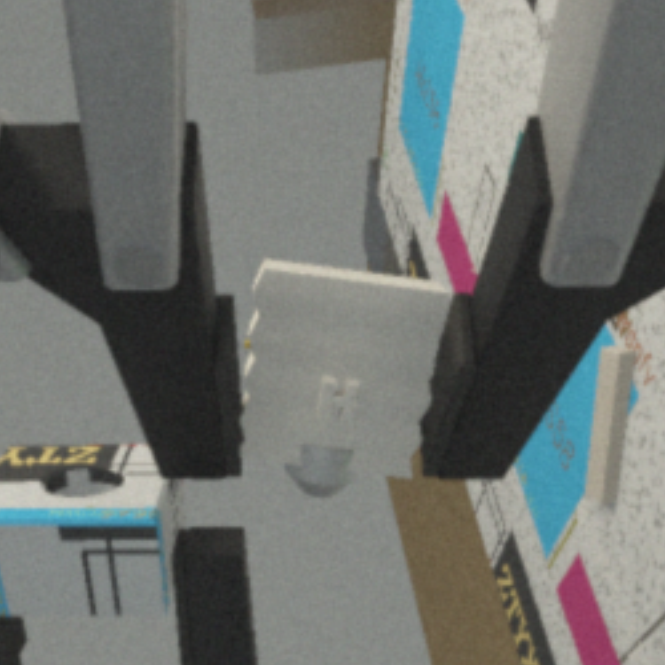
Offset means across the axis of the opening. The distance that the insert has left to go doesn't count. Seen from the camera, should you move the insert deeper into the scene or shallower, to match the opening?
Deeper
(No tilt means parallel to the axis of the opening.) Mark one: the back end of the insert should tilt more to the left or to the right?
left
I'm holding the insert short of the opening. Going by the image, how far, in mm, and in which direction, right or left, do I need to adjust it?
35.5 mm, left
